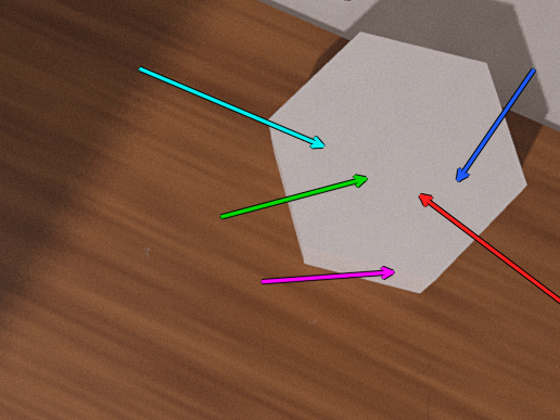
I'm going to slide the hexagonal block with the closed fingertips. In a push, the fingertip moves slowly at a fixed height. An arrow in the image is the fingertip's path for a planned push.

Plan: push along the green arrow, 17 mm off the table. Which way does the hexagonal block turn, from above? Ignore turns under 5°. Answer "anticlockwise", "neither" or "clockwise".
neither
